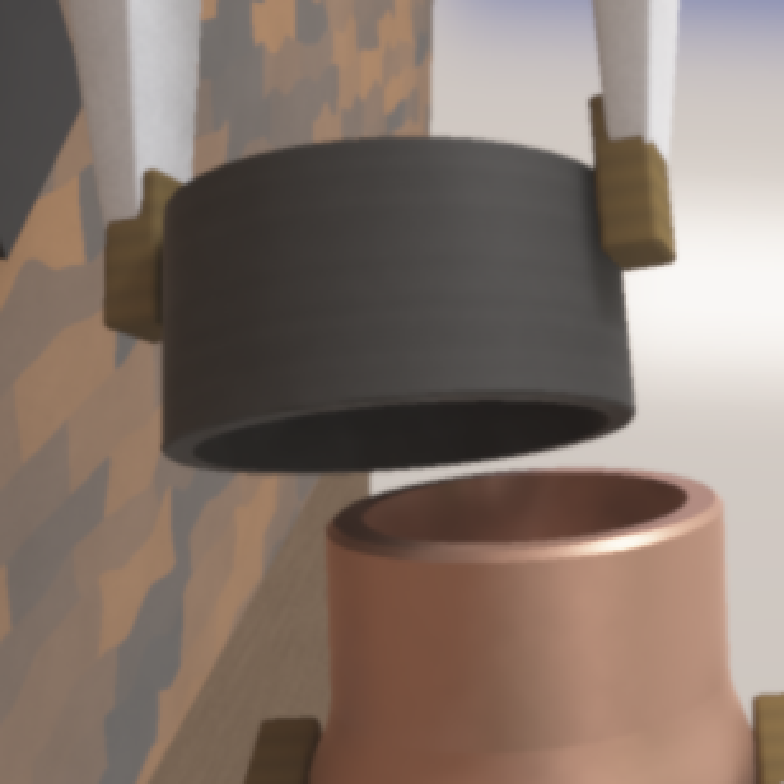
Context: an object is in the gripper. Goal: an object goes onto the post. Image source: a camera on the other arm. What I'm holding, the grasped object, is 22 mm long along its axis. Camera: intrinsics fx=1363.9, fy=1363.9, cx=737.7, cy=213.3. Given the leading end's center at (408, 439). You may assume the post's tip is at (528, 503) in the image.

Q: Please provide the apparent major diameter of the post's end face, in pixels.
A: 381 px
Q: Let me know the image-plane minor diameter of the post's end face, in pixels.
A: 80 px
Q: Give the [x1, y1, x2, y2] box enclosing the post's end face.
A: [334, 467, 714, 551]
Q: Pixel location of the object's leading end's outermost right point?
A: (634, 420)
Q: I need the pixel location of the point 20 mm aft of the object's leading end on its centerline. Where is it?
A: (400, 233)
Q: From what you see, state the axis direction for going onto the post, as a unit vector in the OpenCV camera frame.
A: [0.03, 1.00, 0.01]
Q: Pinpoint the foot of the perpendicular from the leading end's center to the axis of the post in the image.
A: (526, 433)
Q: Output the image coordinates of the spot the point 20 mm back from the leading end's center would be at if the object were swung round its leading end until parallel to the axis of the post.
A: (401, 223)
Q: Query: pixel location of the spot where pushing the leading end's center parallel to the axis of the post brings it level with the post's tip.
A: (411, 510)
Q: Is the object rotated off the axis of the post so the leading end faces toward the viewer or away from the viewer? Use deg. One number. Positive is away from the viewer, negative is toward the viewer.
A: -18
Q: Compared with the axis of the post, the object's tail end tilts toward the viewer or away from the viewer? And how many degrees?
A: away, 18°
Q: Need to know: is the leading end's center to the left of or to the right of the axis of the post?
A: left
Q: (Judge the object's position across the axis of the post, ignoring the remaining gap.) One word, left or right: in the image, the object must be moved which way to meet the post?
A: right
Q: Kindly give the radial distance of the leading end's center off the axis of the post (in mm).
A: 11 mm
